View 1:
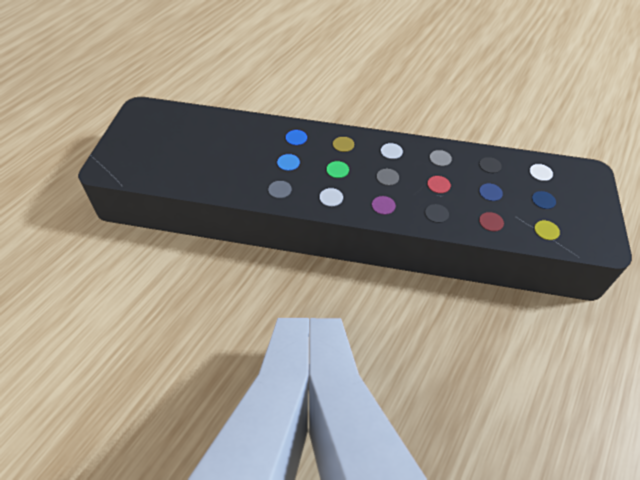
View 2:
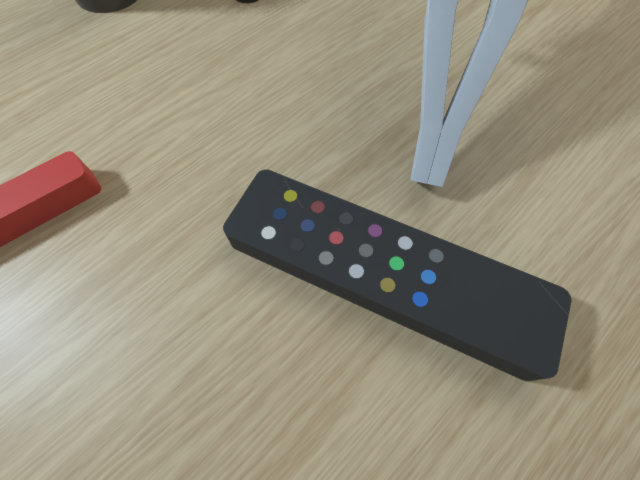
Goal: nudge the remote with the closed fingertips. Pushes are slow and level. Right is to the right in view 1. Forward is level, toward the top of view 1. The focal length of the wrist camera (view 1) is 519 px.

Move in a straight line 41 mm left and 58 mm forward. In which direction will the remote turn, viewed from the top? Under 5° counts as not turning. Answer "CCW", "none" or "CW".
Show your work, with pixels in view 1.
The push goes from (309, 342) to (187, 180).
In view 1, it goes mostly up.
The center of mass is at (348, 190).
The push's line passes left of the center of mass.
Pushing up, left of the center of mass, turns it clockwise.
Answer: CW

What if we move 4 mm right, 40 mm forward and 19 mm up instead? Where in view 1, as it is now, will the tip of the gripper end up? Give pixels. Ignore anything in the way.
(324, 183)

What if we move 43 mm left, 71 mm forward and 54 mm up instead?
(150, 4)
